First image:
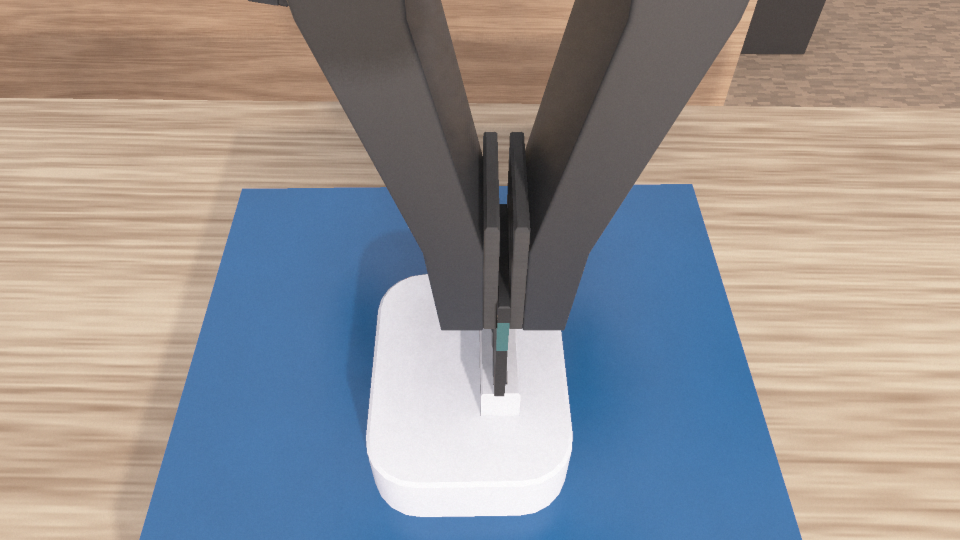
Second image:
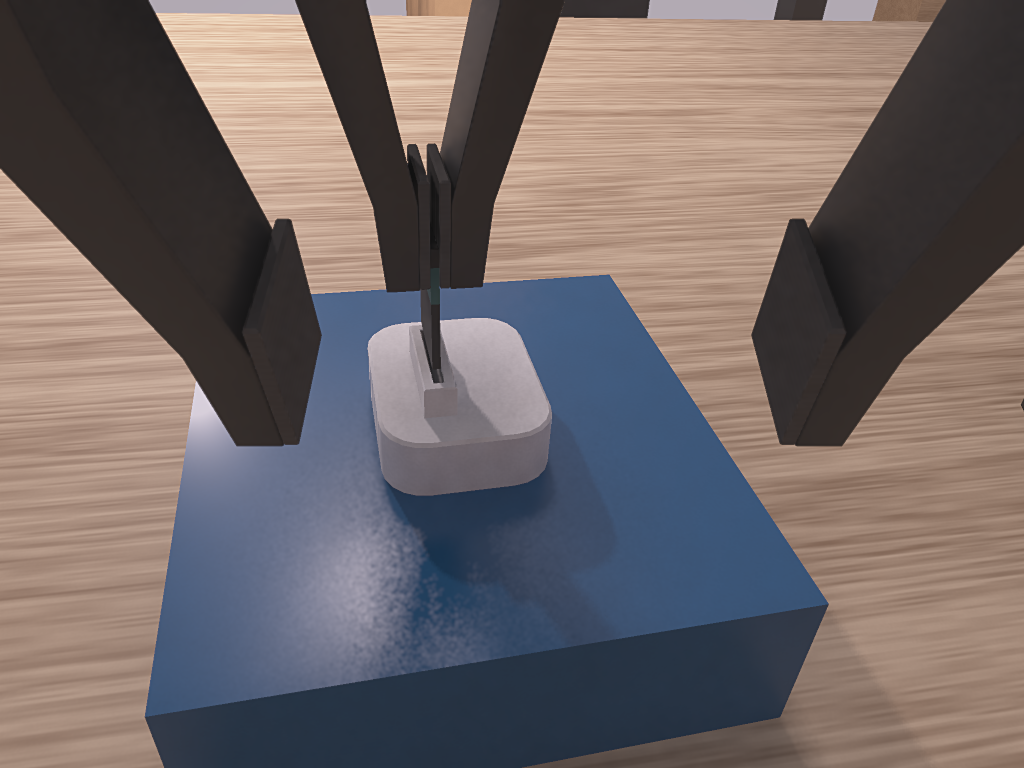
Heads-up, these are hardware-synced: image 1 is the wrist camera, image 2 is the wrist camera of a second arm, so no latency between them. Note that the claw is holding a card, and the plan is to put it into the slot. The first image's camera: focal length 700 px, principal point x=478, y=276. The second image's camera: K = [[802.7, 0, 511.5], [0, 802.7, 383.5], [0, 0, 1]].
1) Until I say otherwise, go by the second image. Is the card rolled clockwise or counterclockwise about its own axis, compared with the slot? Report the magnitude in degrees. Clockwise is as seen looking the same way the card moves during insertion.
clockwise, 1 deg

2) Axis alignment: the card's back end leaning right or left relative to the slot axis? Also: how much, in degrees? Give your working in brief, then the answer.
Lower end at x=430, y=345
10 mm back along its center line: x=429, y=310
If it were straight, that would be at x=430, y=311
The difference has a component of 0.3 px left
At about 4.0 px/mm, that's 0.3 / 4.0 = 0.1 mm
Its back end leans asin(0.1 / 10) = 1° that way, so its lower end points right
=> left, 1 deg

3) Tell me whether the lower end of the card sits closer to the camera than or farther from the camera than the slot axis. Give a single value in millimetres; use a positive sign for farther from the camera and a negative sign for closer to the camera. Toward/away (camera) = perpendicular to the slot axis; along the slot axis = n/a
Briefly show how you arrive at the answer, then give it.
The second image: lower end at x=430, y=345, slot at x=431, y=354
The first image: lower end at x=498, y=346, slot at x=498, y=335
Let g be the gap along the axis, d the offset away from the second image's camera, and s the offset to the right in the second image
s ≈ -0.3 mm
In the second image it looks 2.5 mm out along the axis: 0.83 g + 0.56 d = 2.5
In the first image it looks -2.4 mm out along the axis: 0.57 g - 0.82 d + 0.06 s = -2.4
Solving: g = 0.7 mm, d = 3.4 mm
=> 3.4

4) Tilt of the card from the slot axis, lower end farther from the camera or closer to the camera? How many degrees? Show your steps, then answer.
If it were straight, the card would be seen about 57° from end-on
It's seen about 59° from end-on
Its back end leans 59 - 57 = 2° farther from the camera, so its lower end points closer to the camera
=> closer, 2 deg
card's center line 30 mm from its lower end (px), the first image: x=502, y=259
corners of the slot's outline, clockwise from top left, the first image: x=490, y=291, x=502, y=291, x=506, y=383, x=494, y=383
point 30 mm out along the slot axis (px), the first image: x=501, y=242
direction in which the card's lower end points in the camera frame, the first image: [0.00, 0.61, 0.80]
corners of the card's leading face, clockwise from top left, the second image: x=421, y=322, x=428, y=322, x=440, y=369, x=432, y=370
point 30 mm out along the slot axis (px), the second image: x=430, y=247
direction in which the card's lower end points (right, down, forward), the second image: [-0.04, 0.83, 0.55]
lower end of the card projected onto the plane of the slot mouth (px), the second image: x=430, y=347
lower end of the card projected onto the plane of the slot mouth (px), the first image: x=498, y=348
